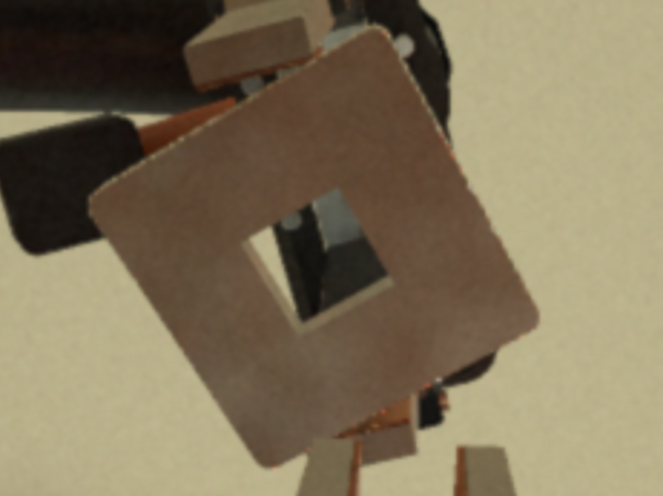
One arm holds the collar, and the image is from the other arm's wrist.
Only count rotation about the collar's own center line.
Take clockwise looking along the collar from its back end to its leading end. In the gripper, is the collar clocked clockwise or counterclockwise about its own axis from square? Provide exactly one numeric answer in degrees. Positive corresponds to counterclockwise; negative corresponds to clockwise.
-16

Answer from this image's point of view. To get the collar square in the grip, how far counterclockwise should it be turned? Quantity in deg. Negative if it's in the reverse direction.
-16

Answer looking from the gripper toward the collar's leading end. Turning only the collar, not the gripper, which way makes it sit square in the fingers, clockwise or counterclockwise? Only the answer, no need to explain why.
Counterclockwise

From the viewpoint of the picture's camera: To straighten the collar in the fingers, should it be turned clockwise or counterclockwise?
Clockwise
